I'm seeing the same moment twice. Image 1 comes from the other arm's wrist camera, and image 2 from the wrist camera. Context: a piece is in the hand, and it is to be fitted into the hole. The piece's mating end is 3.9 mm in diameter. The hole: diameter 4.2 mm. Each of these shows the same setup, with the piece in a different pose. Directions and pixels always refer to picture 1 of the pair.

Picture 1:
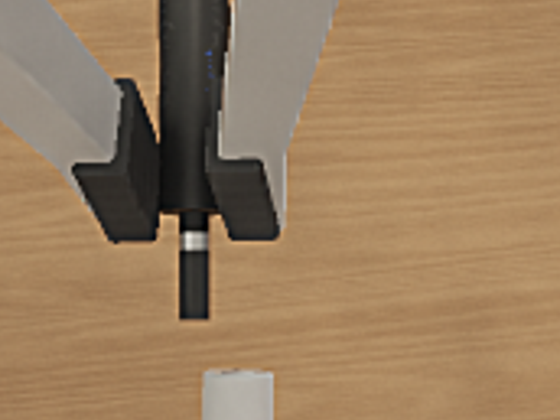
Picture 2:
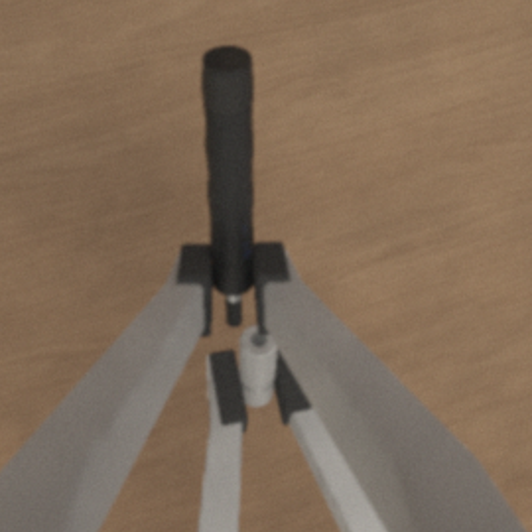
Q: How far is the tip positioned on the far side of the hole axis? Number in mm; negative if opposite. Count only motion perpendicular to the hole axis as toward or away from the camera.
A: 1.9
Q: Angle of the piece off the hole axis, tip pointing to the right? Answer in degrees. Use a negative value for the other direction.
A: 1

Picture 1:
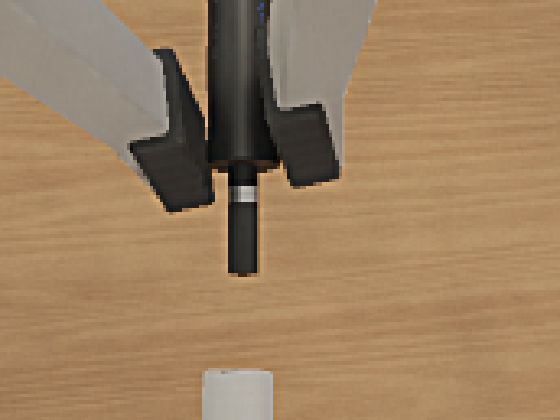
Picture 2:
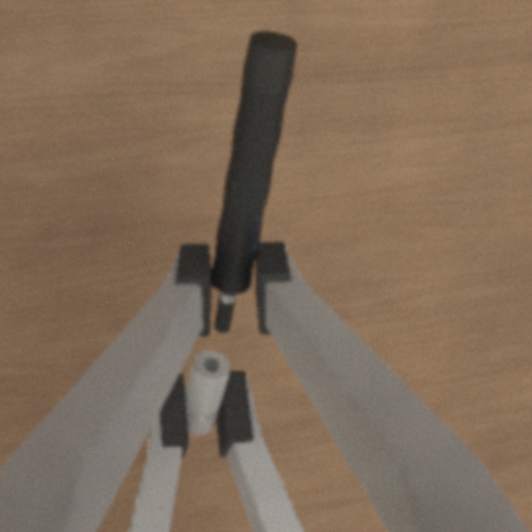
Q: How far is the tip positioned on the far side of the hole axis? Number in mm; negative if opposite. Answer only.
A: 1.2
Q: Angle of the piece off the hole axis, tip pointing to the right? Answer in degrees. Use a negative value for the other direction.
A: 1

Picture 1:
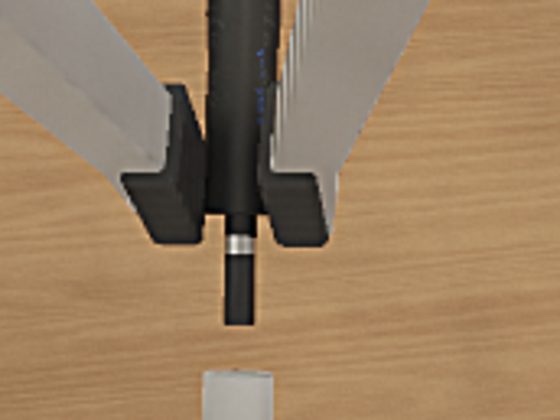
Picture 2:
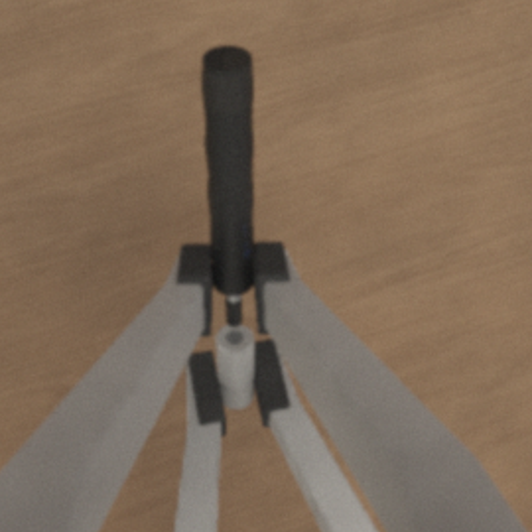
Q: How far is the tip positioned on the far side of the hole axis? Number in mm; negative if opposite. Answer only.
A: 0.0
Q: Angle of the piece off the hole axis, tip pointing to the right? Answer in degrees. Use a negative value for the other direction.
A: 0

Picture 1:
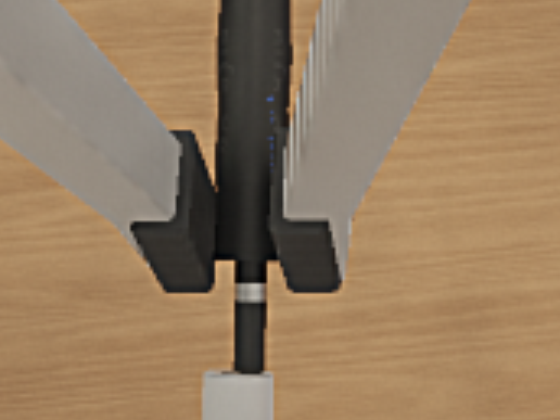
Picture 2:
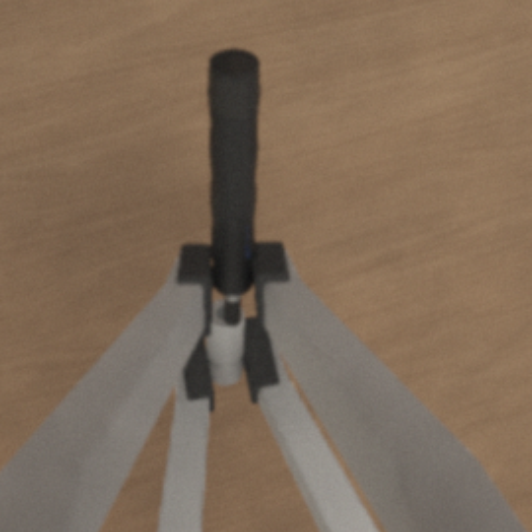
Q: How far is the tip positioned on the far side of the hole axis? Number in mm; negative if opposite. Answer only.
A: -2.4
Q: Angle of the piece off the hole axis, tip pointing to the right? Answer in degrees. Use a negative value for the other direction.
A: 0

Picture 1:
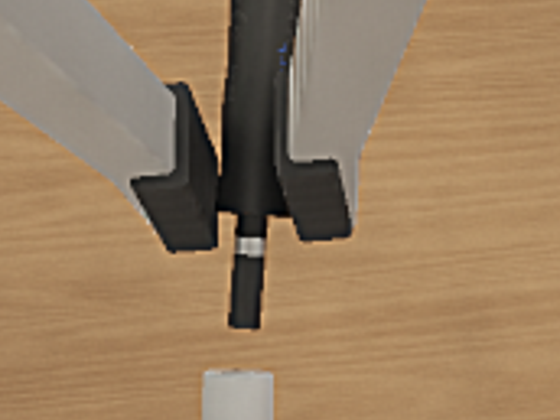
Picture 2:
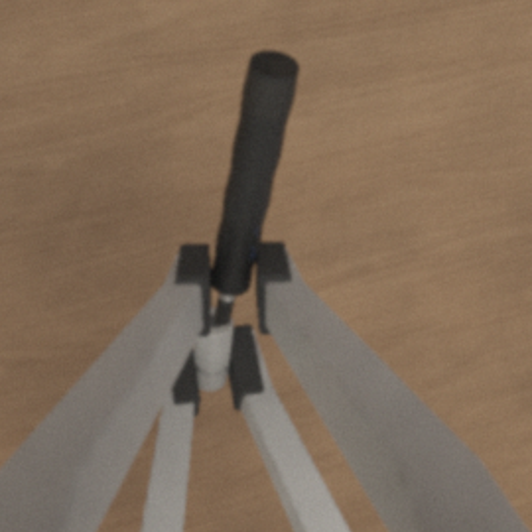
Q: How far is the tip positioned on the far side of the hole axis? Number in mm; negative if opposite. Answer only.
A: -4.3
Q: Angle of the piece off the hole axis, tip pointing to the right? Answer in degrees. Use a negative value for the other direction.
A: -3
